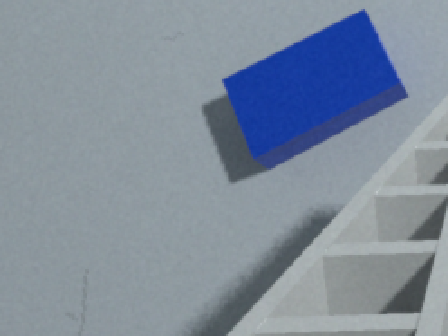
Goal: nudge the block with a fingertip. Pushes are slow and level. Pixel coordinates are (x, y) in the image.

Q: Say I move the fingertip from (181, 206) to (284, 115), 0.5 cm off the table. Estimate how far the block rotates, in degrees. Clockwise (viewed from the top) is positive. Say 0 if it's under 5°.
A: 0
